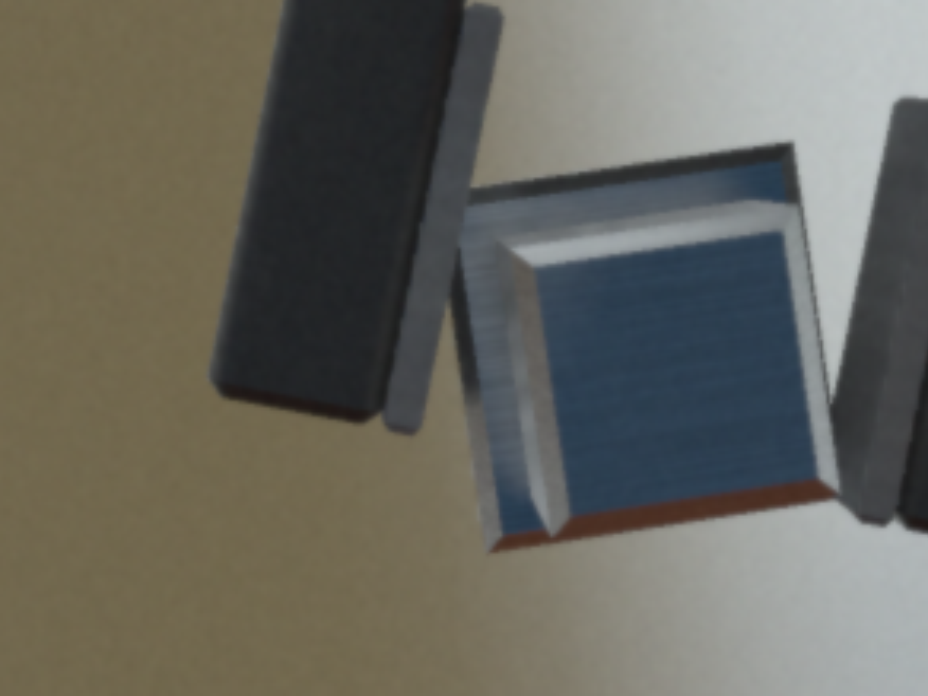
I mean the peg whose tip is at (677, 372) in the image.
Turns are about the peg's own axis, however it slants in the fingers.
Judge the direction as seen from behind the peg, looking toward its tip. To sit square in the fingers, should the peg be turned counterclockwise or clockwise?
counterclockwise
